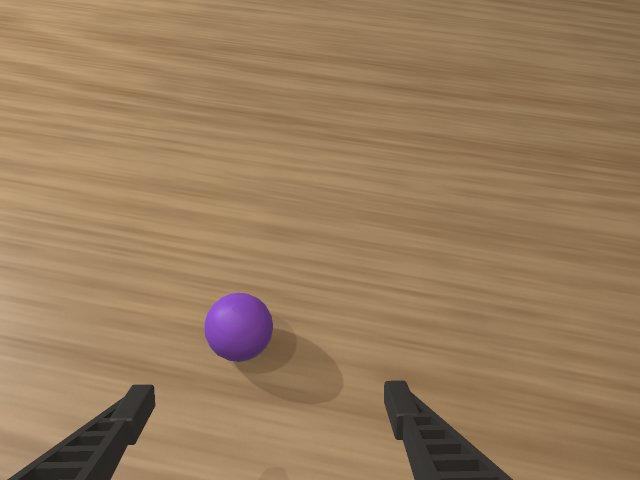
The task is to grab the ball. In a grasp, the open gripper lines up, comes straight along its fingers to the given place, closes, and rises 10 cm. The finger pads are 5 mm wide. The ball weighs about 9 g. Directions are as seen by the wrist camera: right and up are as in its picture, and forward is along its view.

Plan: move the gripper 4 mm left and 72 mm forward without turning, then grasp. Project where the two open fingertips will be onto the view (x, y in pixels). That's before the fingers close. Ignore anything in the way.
(196, 349) and (356, 347)

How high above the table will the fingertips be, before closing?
11 mm

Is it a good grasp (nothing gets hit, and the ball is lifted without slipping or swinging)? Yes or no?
No
